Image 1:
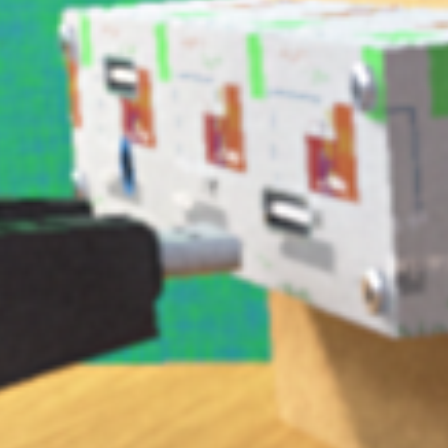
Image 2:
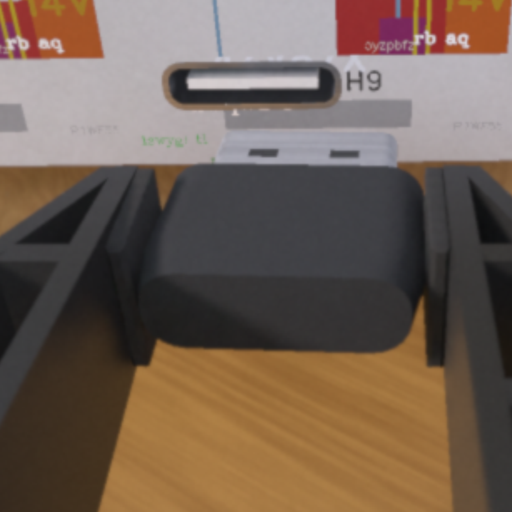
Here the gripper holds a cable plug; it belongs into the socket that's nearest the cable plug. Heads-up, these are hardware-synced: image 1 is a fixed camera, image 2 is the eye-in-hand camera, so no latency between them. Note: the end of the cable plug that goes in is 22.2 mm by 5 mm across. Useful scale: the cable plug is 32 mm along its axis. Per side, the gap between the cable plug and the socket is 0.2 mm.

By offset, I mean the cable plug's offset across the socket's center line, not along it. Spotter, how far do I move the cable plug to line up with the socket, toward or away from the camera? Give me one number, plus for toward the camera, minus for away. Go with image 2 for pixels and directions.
+1.2 mm
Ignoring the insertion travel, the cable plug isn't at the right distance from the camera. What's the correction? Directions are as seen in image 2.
Bring it closer to the camera.
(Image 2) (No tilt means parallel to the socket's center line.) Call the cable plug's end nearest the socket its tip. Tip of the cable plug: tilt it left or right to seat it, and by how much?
Left by 3.4°
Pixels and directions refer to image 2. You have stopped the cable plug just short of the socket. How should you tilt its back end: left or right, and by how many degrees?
Right, 3.4°
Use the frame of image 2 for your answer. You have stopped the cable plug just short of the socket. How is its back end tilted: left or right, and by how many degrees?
Left, 3.4°
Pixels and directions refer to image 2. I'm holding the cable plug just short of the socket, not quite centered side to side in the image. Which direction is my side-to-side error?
Rightward.
